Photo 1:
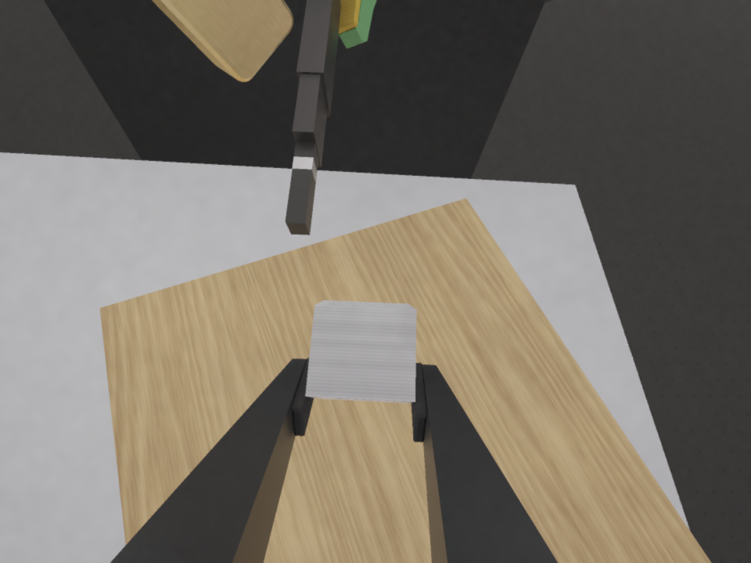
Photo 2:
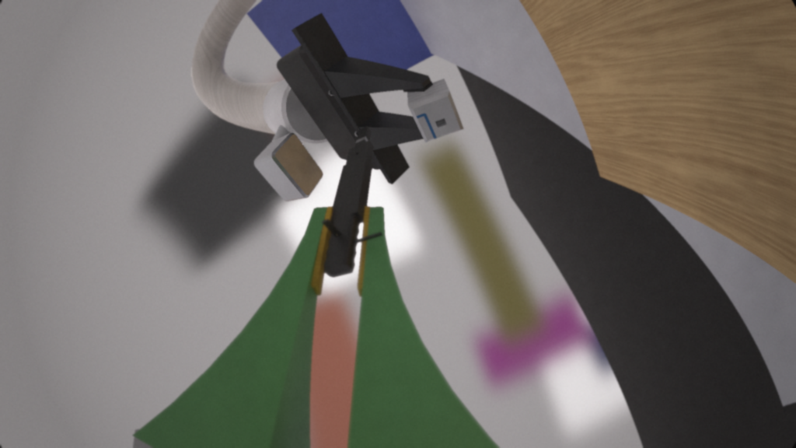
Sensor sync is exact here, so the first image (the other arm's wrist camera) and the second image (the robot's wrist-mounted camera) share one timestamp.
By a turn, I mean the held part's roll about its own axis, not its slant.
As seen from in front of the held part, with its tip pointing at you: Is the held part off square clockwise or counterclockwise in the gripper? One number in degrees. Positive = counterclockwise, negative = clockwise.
-26
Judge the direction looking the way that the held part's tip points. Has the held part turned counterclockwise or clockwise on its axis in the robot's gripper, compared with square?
Counterclockwise
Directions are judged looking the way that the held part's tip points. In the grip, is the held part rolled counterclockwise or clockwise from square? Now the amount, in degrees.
Counterclockwise, 26 degrees
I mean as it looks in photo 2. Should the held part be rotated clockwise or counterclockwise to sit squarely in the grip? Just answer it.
Clockwise
